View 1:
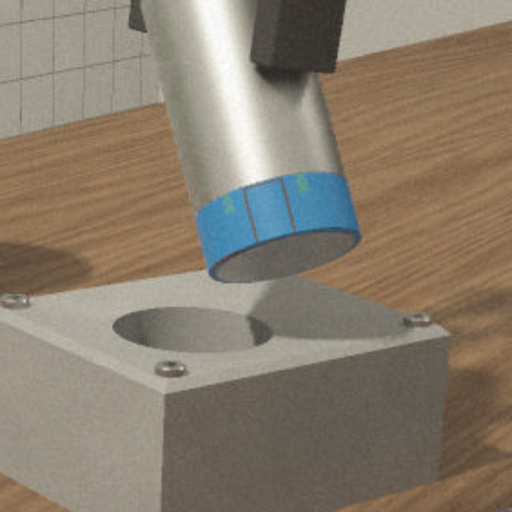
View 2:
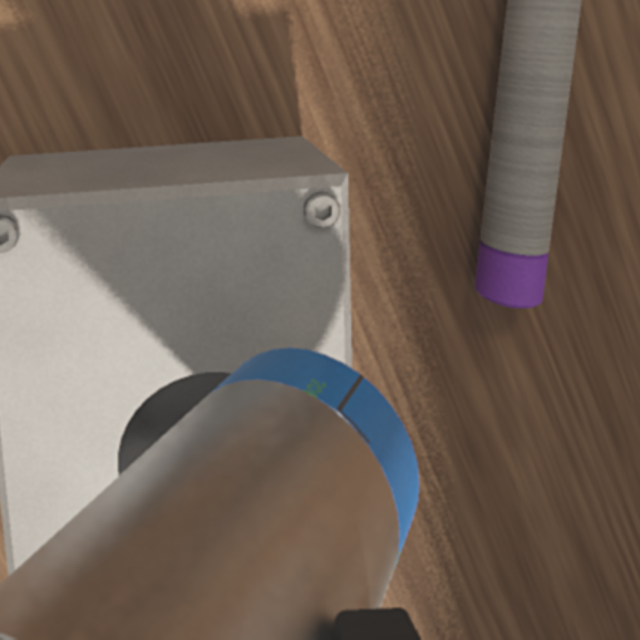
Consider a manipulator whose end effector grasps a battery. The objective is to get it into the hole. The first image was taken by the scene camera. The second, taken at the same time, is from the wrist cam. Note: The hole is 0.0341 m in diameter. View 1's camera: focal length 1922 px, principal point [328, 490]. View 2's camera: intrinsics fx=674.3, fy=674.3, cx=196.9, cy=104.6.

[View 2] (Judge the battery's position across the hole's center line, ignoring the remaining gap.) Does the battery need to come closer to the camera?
No.

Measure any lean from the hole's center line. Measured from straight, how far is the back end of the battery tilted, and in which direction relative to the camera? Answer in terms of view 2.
13°, toward the camera

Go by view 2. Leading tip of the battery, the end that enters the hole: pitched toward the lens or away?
Away

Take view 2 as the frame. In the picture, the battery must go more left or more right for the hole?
More left

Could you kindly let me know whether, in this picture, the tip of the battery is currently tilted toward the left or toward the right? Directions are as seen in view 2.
The tip is tilted toward the right.

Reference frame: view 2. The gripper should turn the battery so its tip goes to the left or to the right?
So the tip goes to the left.
